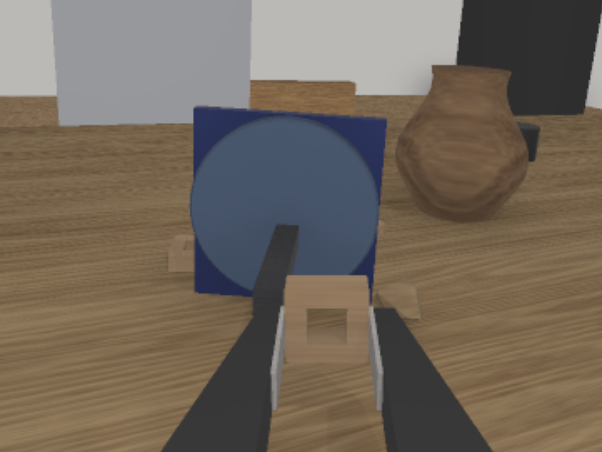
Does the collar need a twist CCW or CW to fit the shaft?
It needs a 3.3° twist CW.
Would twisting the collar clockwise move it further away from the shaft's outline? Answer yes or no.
No
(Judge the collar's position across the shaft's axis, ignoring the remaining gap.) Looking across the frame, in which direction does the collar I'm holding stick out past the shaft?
To the right.
